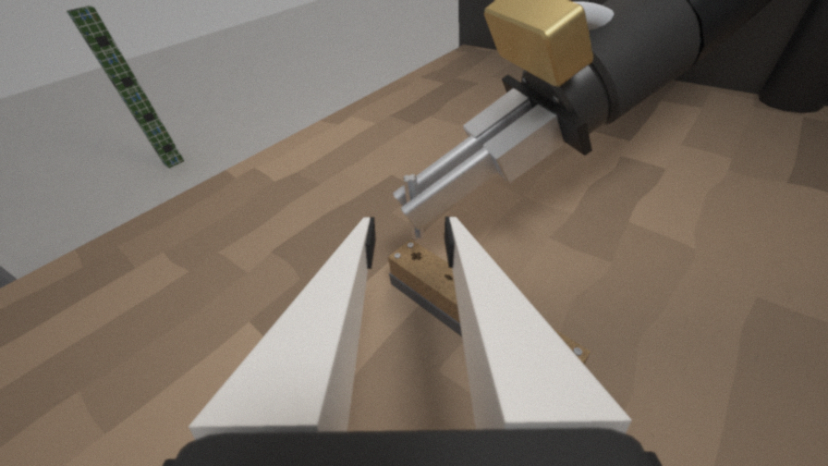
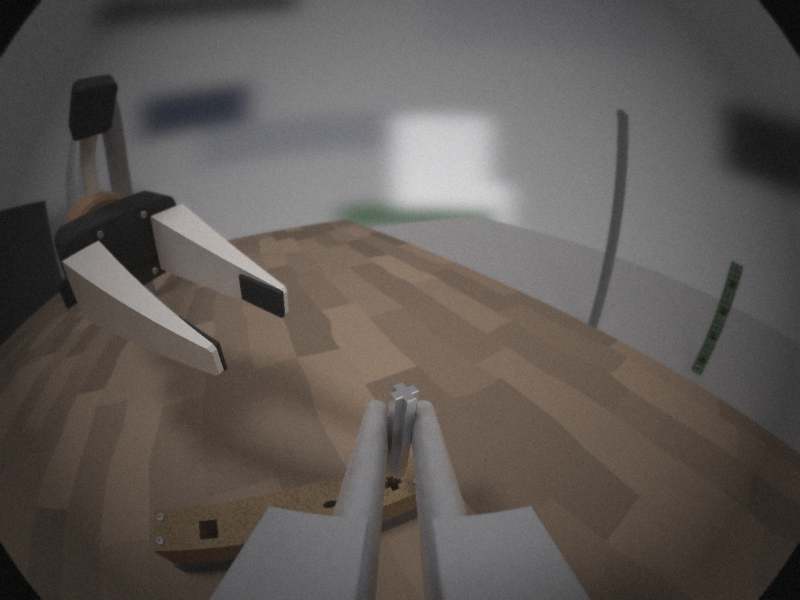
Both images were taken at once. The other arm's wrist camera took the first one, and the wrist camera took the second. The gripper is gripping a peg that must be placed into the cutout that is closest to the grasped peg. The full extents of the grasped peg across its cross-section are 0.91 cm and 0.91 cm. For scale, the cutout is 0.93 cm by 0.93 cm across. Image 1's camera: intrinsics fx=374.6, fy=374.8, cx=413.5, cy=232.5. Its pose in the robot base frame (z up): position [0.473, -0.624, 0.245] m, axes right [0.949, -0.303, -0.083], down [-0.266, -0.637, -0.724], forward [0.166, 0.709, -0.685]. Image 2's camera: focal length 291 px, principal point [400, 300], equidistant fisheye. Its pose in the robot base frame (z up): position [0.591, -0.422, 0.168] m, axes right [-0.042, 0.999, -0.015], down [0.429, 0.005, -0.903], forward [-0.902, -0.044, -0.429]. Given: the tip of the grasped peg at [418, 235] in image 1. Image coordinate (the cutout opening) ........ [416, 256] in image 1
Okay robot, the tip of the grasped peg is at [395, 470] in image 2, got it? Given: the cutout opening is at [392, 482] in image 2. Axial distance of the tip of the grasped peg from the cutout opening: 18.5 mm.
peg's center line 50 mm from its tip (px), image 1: [409, 177]
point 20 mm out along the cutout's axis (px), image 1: [414, 237]
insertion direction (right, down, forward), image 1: [0.08, 0.72, 0.68]
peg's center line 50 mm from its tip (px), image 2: [404, 392]
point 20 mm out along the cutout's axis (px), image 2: [391, 462]
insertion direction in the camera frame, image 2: [0.01, 0.90, 0.43]
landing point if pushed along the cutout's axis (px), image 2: [396, 489]
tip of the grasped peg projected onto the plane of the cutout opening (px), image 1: [419, 253]
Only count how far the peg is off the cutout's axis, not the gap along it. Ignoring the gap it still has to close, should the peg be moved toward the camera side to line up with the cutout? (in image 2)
No
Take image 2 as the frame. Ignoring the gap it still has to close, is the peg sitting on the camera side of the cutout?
Yes
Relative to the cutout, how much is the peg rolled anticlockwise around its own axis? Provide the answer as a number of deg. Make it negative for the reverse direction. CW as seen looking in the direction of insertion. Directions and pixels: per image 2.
5
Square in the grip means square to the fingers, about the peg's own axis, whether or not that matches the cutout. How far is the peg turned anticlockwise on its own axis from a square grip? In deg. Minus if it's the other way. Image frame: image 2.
31
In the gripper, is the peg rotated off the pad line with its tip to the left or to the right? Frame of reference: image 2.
left
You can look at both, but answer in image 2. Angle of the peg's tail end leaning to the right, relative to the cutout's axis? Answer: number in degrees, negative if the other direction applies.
5
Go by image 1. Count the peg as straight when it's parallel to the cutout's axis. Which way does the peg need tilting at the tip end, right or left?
Left
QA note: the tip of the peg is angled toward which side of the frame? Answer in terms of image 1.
Right
